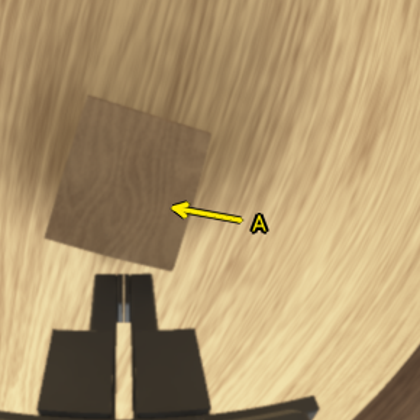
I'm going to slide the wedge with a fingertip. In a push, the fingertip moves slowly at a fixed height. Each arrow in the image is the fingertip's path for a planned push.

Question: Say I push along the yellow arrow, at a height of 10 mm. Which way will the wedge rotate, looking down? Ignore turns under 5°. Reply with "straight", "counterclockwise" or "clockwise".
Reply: straight
